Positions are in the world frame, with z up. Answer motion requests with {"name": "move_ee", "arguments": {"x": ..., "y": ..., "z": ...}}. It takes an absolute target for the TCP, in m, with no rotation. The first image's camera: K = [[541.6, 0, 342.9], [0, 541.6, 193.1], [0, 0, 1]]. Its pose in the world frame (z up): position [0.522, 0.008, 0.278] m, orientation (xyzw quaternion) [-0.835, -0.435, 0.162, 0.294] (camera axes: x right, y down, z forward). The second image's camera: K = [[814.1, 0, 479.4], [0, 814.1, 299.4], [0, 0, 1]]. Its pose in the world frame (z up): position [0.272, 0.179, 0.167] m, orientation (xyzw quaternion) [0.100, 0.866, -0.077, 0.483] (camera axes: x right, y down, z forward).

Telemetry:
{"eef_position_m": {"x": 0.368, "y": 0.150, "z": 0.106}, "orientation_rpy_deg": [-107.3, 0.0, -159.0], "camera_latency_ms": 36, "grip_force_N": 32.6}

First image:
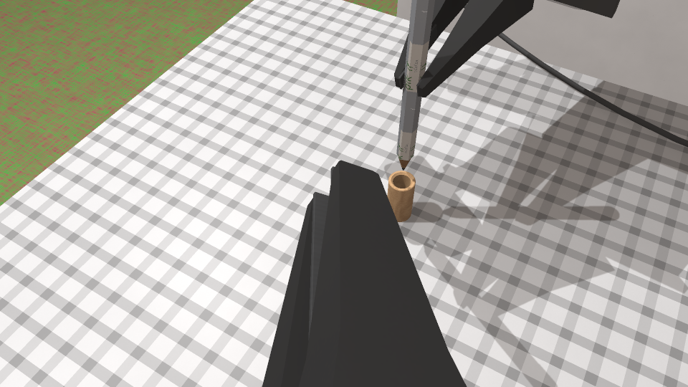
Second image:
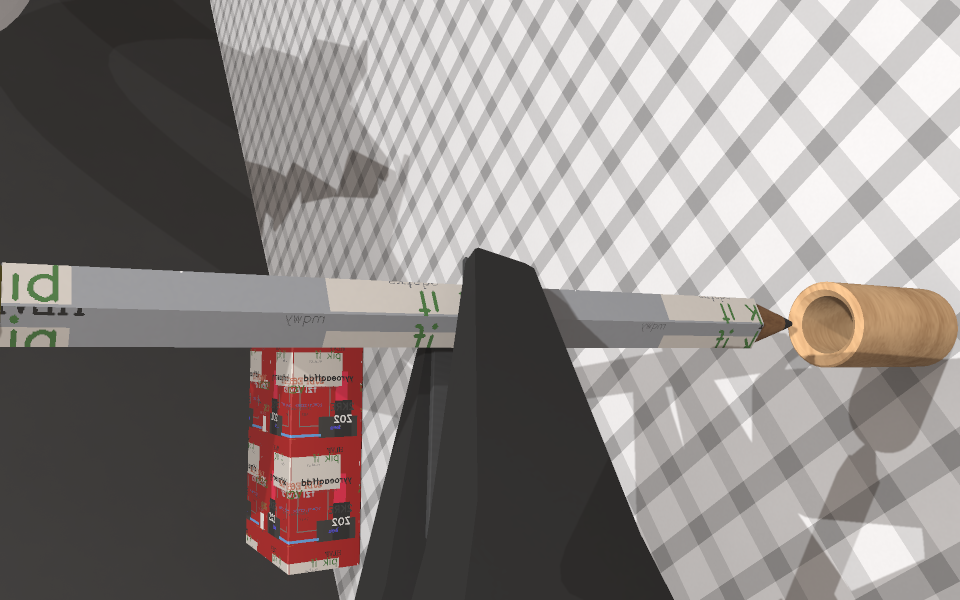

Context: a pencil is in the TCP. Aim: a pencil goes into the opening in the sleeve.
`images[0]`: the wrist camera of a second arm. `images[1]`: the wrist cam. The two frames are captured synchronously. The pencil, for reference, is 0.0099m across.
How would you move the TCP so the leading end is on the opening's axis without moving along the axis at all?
{"name": "move_ee", "arguments": {"x": 0.368, "y": 0.150, "z": 0.106}}
